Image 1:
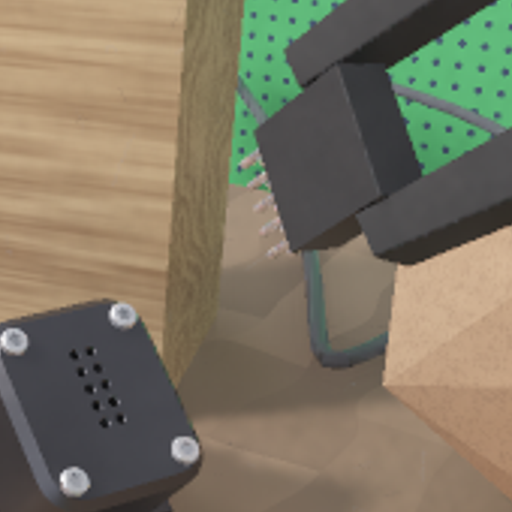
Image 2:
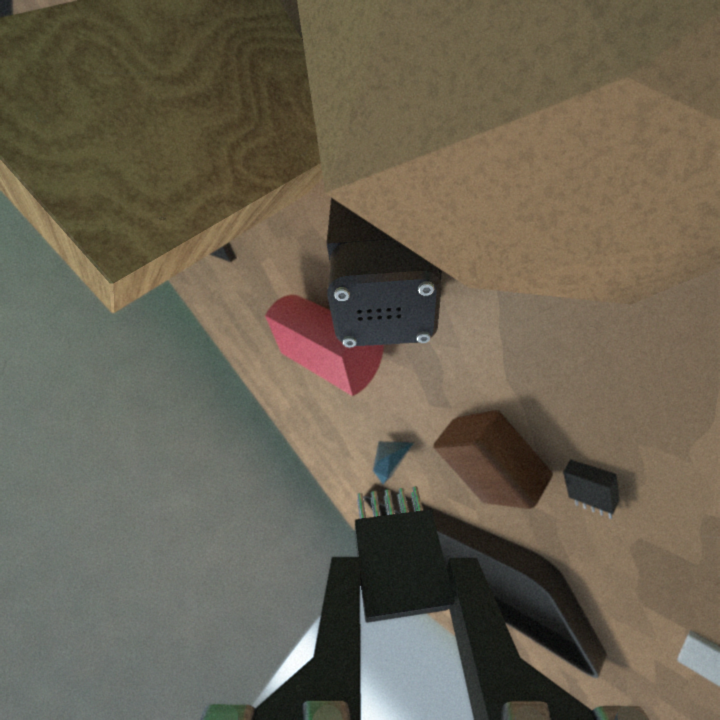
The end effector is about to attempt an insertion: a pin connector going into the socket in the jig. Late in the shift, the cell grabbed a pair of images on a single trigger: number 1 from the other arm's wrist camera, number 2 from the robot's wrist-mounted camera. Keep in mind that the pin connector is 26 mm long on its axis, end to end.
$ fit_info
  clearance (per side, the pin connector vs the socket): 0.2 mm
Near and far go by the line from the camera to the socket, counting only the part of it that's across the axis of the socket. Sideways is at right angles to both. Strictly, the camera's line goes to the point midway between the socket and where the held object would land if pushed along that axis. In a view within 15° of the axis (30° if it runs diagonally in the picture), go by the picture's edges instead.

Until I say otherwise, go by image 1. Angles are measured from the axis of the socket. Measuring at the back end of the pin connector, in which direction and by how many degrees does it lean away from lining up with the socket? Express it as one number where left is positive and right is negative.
-7°

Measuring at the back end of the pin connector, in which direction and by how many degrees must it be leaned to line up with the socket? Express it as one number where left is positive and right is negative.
+7°

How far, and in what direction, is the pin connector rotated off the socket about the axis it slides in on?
6 degrees clockwise

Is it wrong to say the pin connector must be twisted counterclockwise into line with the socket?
No

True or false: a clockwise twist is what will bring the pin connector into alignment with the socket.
False

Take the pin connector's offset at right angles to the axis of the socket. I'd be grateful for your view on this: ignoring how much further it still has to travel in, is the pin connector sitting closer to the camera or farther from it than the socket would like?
closer

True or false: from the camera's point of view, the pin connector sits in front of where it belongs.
True

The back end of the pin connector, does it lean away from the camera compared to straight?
No

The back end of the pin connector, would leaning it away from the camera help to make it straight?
Yes

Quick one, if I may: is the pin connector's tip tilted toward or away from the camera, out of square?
Away
